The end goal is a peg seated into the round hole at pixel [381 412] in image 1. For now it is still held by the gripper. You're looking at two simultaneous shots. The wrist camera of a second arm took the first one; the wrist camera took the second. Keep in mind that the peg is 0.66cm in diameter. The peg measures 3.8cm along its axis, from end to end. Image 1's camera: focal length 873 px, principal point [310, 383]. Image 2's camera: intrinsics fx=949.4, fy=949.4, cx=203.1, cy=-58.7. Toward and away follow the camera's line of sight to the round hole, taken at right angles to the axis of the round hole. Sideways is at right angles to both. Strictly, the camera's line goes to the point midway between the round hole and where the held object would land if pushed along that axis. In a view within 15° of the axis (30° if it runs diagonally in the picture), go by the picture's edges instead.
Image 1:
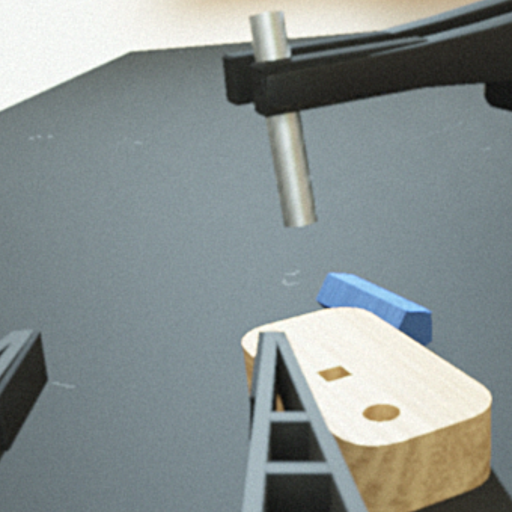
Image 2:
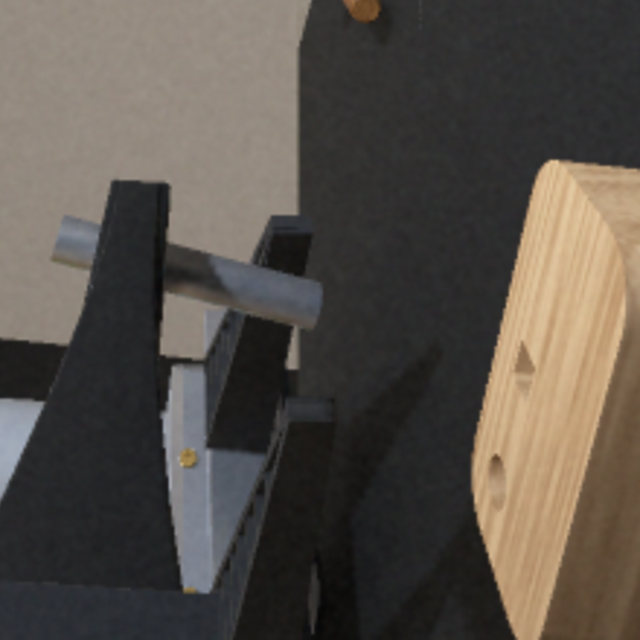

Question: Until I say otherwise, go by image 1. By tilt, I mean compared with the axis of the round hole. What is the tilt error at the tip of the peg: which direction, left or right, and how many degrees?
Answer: Right, 5°
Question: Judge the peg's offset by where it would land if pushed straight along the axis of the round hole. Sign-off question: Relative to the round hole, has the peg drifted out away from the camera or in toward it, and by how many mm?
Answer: Out away from the camera, 21.9 mm
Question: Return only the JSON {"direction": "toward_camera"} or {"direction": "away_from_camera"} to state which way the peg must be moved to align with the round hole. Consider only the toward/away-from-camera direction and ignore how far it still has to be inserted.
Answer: {"direction": "toward_camera"}
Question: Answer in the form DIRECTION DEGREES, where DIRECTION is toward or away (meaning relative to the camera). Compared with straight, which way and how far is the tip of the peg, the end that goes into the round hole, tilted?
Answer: toward 8
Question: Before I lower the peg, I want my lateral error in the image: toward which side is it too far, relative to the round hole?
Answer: The left.
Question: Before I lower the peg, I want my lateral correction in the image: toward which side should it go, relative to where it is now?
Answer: The right.
